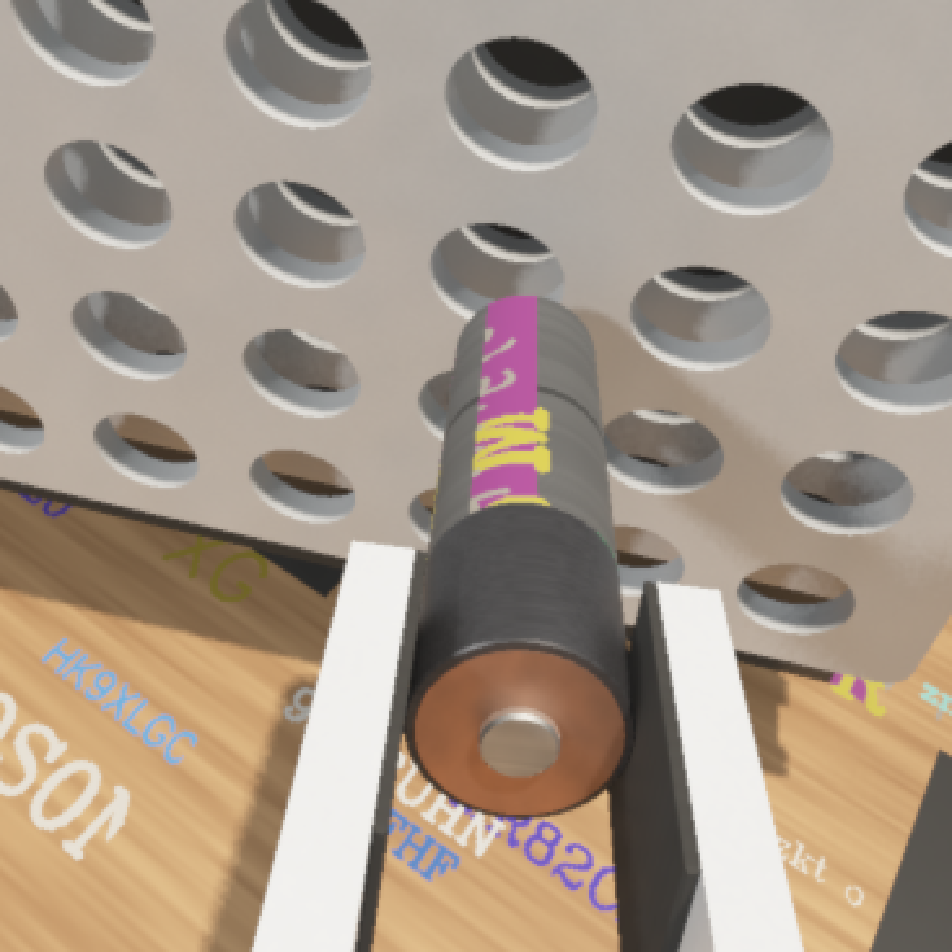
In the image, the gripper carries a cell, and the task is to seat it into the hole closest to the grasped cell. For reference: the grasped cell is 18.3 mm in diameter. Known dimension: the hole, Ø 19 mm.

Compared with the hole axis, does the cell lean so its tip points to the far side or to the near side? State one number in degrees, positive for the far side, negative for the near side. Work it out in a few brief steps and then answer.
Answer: If it were straight, the cell would be seen about 46° from end-on
It's seen about 27° from end-on
Its tail end leans 46 - 27 = 19° to the near side, so its tip points to the far side
Final answer: 19
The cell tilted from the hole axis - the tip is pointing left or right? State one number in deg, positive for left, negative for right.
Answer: 5
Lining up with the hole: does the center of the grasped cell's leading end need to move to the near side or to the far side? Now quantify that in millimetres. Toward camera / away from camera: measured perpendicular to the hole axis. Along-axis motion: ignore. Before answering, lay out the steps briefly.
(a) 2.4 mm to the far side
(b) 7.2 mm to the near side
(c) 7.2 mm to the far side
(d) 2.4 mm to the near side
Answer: Tip at [525, 357], hole at [496, 277]
Gap along the axis ≈ 10.9 mm
Pushed straight in, it lands at [539, 302]
Its miss has a component of 12.8 px to the far side
Scale that way ≈ 5.36 px/mm
Offset = 12.8 / 5.36 = 2.4 mm
Final answer: d
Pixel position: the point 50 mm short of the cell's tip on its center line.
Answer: [521, 609]
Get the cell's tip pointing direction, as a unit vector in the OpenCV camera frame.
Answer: [0.03, -0.36, 0.93]
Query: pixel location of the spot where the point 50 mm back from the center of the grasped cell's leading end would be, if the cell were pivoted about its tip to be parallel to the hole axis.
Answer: [436, 713]
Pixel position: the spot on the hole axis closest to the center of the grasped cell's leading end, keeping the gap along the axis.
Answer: [480, 332]
